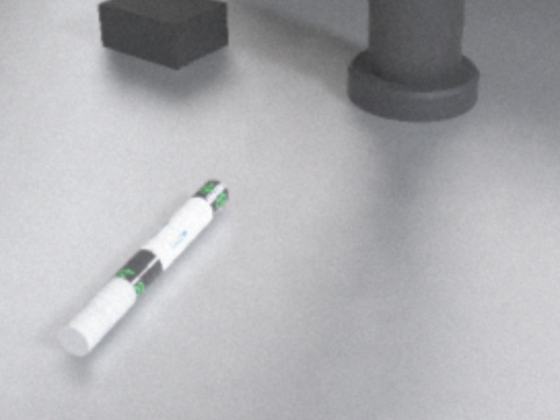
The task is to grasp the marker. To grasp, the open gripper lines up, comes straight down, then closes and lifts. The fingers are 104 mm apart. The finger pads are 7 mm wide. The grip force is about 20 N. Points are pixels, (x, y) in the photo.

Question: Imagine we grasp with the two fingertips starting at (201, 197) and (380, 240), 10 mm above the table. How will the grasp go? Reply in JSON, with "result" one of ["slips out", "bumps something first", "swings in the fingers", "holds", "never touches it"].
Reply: {"result": "bumps something first"}
